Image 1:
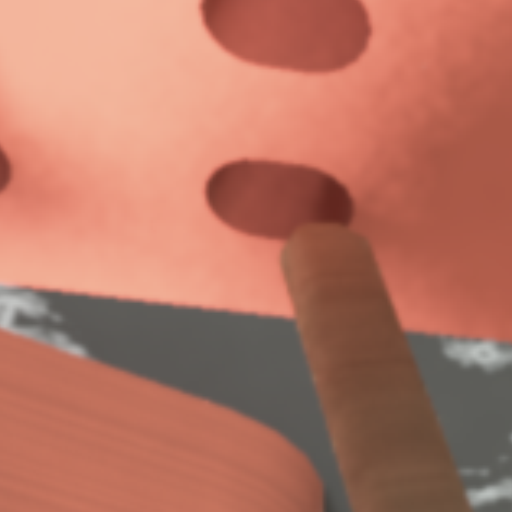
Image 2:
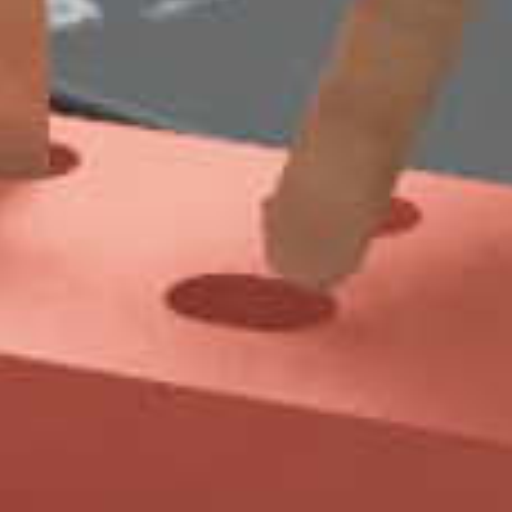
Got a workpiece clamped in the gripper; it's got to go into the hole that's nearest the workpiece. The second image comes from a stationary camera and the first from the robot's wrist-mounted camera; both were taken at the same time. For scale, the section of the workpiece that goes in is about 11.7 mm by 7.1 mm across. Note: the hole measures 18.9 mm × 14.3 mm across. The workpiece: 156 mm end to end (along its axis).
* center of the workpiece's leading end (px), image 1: [319, 236]
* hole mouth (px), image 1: [280, 202]
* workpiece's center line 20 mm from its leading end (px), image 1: [354, 338]
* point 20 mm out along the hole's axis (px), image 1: [255, 322]
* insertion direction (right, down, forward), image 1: [-0.01, -0.74, 0.67]
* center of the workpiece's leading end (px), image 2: [296, 277]
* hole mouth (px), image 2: [250, 302]
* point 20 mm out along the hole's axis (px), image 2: [253, 124]
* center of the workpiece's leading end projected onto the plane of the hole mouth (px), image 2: [296, 313]
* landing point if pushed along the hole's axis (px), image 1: [323, 213]
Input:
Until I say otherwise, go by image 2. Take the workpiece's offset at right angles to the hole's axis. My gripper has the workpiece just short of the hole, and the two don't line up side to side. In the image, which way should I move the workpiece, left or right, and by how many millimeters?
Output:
Left, 4.8 mm
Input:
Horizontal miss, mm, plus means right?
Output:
4.8 mm
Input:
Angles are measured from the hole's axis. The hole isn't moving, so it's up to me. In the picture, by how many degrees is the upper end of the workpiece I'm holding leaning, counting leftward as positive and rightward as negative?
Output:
-21°
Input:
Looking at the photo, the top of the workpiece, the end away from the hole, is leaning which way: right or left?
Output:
right
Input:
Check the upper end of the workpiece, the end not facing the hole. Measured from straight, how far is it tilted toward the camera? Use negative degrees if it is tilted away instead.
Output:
-4°
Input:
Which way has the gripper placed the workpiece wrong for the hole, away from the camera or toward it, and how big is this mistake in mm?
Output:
Toward the camera, 2.9 mm.
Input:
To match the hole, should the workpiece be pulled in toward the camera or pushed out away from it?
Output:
Pushed out
